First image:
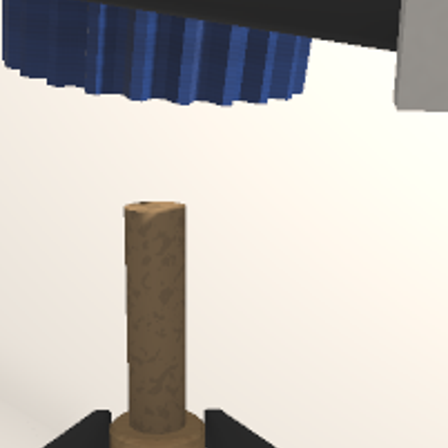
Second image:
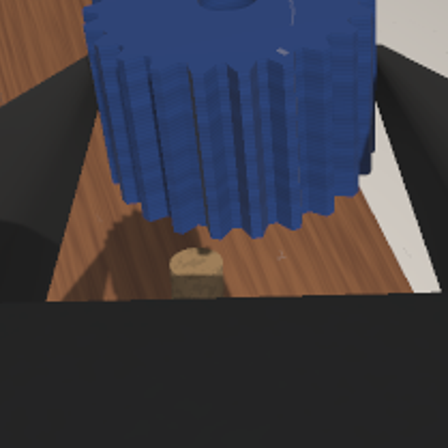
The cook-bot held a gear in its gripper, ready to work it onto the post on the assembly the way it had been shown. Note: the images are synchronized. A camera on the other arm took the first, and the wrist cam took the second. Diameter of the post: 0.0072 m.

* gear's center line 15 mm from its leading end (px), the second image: [232, 52]
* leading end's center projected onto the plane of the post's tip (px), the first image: [155, 194]
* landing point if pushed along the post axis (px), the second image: [243, 240]
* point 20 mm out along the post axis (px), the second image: [189, 128]
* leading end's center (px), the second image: [241, 148]
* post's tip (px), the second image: [196, 262]
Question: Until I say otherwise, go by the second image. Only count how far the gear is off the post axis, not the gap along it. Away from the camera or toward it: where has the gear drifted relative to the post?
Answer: Away from it
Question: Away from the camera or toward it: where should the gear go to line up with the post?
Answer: Toward it
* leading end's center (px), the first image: [154, 70]
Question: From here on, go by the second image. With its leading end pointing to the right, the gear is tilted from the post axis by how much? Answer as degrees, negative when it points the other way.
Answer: 3
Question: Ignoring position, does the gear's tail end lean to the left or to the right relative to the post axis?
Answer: left
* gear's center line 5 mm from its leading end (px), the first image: [158, 24]
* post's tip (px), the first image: [155, 206]
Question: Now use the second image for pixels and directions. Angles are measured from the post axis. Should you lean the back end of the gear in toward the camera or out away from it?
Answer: away
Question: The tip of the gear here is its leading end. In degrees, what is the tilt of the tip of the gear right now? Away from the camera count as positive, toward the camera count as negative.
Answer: +9°
